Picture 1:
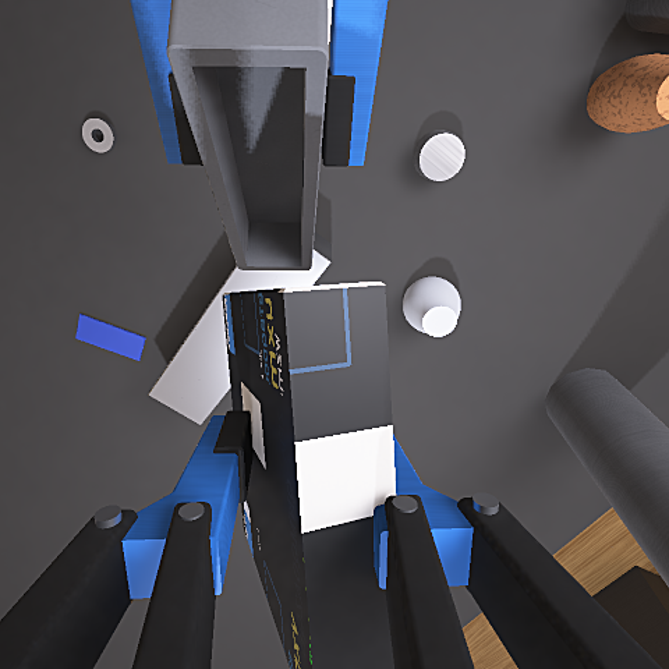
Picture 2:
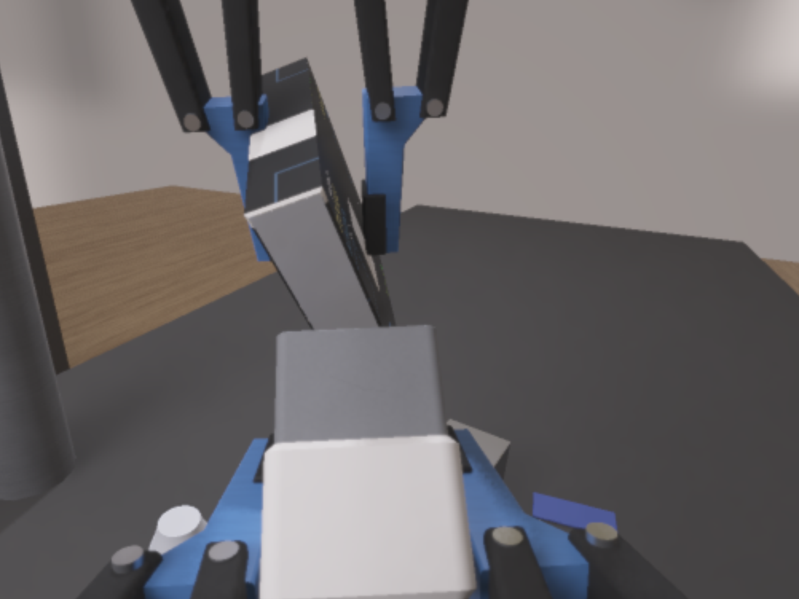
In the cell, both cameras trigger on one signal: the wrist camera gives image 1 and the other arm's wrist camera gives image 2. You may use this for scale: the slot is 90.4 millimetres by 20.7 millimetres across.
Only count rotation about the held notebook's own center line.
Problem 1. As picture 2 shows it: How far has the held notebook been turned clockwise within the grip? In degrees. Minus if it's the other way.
-16
